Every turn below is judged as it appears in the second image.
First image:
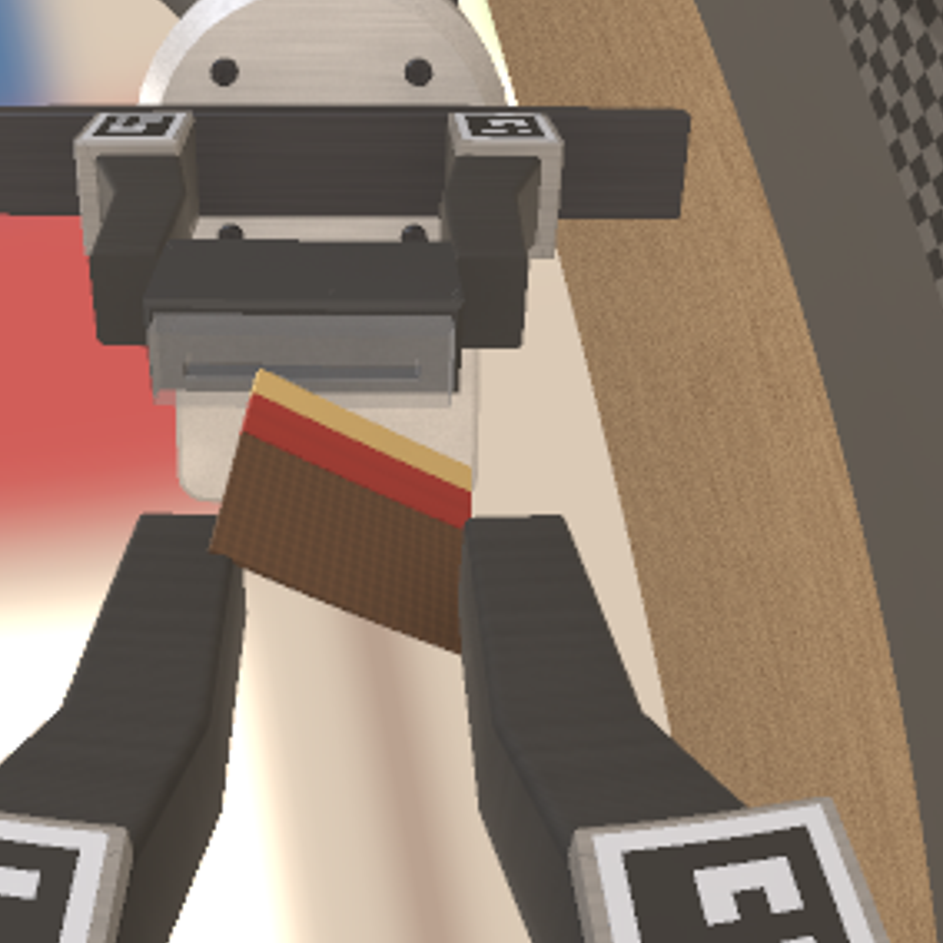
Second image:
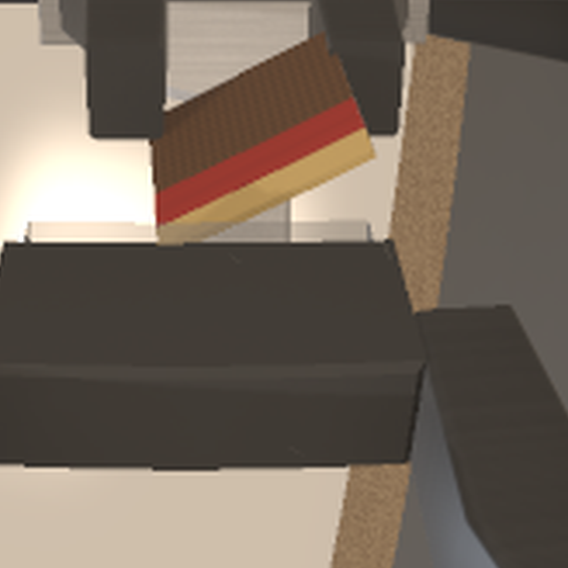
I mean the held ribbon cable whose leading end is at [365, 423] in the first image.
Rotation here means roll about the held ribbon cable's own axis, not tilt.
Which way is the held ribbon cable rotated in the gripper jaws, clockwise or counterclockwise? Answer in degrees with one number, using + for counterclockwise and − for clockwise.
28
